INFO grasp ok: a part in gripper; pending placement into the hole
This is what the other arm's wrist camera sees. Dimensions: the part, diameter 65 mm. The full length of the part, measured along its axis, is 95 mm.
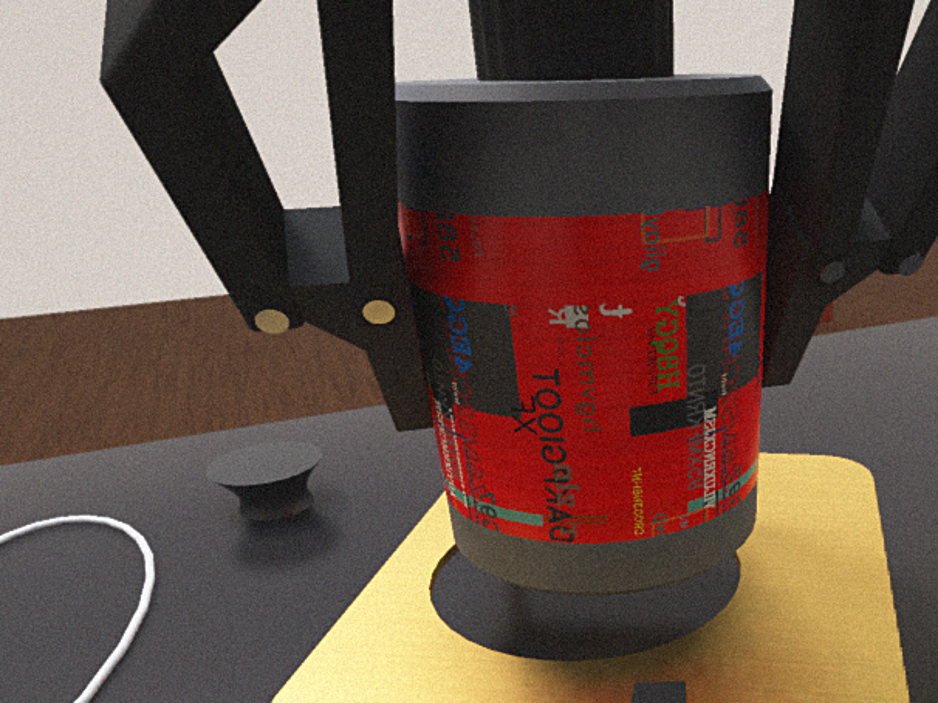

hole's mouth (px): (586, 567)
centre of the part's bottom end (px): (606, 520)
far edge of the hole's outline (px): (583, 499)
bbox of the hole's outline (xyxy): [429, 499, 740, 660]
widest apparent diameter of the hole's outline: 312 px
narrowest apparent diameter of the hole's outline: 159 px
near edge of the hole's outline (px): (591, 659)
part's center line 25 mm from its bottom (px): (598, 410)
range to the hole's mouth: 18.5 cm
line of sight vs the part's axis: 62.5 deg
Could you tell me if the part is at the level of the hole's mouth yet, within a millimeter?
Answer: no
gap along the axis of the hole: 9 mm
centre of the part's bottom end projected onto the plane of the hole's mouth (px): (608, 555)
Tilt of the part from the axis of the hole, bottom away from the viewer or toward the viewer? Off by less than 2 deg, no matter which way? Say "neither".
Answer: neither
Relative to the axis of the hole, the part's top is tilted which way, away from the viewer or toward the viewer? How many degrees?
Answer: 0.0 deg
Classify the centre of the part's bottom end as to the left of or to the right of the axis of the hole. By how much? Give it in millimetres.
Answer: 5 mm right
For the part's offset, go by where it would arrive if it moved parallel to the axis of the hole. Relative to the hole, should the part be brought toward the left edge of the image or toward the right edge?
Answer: It should be brought toward the left edge.
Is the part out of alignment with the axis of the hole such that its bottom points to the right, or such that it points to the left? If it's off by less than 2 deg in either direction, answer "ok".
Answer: ok
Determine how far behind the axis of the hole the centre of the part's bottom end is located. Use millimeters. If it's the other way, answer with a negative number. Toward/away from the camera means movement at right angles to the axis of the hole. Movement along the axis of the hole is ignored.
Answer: 5
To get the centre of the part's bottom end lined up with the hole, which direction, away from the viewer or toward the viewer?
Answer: toward
